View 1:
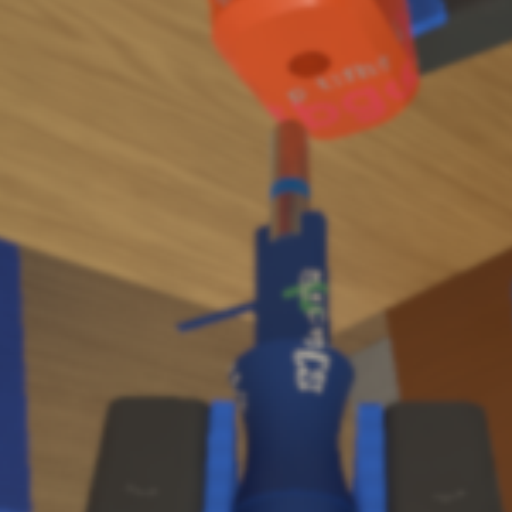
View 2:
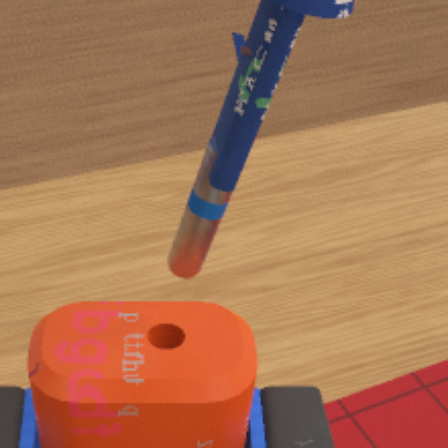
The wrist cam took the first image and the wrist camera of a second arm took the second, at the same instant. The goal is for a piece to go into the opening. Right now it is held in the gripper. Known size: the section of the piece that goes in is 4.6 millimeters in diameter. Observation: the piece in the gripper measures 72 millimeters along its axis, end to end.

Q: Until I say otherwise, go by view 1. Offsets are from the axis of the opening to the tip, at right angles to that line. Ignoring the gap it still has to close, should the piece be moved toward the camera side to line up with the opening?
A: No
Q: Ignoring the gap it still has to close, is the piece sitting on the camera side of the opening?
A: Yes
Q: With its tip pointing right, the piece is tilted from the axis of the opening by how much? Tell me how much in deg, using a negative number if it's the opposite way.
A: 4
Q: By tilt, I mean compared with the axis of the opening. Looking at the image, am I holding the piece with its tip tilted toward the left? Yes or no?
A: No
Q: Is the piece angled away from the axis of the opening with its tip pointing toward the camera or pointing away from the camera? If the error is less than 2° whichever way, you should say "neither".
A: away
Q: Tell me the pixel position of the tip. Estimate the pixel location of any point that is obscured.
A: (289, 131)
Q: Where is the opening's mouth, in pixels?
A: (309, 64)
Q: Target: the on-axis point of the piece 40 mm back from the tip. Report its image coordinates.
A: (292, 418)
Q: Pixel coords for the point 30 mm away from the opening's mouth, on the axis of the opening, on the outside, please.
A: (337, 291)
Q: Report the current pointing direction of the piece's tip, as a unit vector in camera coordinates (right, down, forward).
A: [-0.02, -0.83, 0.56]
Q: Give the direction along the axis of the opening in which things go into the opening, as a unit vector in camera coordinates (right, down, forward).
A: [-0.10, -0.93, 0.35]
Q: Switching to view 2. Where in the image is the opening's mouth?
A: (166, 336)
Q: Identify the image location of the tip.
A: (182, 268)
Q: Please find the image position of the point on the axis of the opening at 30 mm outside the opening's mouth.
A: (173, 130)
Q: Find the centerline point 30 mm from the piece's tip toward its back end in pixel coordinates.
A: (270, 37)
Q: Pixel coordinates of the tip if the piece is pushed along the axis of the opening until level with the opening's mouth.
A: (179, 322)
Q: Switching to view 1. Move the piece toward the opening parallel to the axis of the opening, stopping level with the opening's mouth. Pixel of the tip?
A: (281, 63)
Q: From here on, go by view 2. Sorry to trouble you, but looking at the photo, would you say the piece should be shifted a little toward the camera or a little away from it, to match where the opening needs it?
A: toward
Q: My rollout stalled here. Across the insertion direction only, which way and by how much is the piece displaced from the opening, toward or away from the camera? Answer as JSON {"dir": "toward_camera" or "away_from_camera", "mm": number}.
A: {"dir": "away_from_camera", "mm": 2.8}
